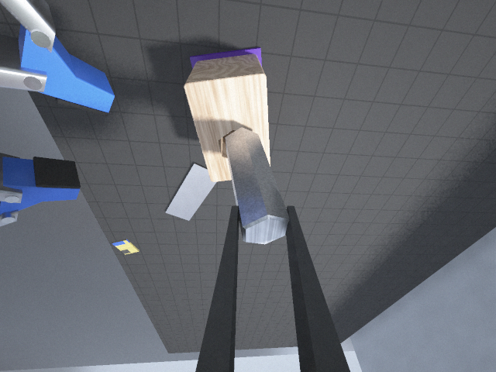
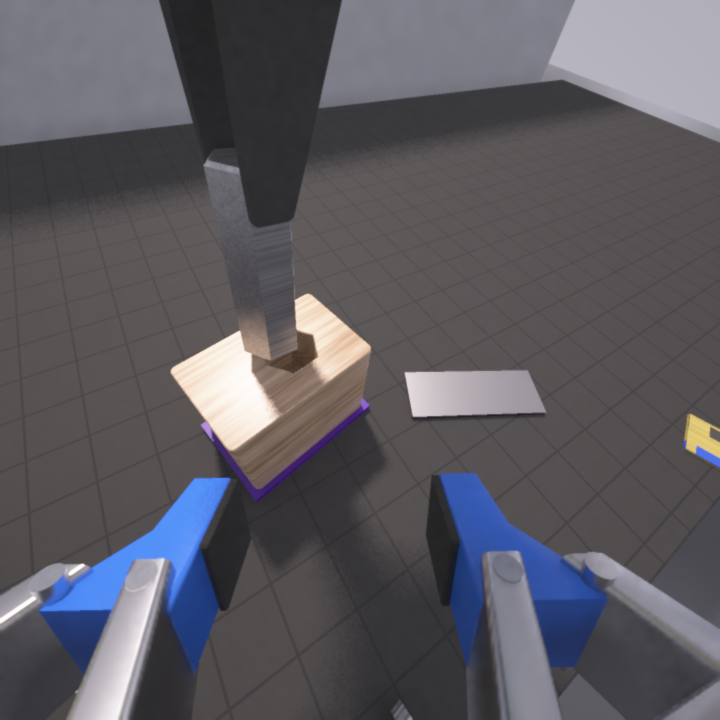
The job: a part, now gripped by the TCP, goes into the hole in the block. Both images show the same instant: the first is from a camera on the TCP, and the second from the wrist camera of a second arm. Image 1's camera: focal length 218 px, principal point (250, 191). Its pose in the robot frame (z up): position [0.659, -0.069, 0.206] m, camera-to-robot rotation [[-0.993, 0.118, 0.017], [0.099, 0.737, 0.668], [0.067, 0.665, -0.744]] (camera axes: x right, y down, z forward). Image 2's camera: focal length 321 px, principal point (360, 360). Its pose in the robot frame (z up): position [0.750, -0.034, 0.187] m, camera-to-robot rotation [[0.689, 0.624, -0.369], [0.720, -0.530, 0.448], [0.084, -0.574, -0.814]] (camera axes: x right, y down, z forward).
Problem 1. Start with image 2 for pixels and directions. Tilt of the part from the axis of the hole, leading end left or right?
Left
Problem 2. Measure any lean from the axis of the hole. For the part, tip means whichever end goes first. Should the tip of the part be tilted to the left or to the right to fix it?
The tip should be tilted to the right.
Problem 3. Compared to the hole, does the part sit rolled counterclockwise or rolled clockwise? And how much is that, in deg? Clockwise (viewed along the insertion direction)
Clockwise, 5.5°
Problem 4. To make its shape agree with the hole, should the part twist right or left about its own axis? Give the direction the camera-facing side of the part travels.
Right
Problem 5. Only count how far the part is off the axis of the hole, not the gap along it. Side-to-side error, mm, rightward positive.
-7.7 mm
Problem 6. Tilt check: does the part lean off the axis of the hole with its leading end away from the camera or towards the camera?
Towards
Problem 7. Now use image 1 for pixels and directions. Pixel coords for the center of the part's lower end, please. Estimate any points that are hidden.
(241, 142)
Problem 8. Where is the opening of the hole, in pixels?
(235, 147)
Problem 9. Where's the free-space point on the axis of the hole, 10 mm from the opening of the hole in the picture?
(236, 154)
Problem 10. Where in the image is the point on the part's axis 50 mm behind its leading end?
(256, 195)
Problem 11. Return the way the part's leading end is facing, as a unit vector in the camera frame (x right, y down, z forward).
[-0.19, -0.73, 0.65]
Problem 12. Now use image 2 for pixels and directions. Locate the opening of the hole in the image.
(290, 349)
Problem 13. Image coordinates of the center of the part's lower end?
(272, 342)
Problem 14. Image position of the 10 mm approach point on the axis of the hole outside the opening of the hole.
(288, 335)
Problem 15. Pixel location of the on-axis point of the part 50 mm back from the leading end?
(257, 235)
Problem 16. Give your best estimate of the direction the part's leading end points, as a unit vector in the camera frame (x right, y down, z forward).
[-0.10, 0.70, 0.71]
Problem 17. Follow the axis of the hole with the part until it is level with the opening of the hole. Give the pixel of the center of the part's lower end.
(273, 349)
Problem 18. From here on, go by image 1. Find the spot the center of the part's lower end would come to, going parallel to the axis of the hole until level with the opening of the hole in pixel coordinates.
(241, 138)
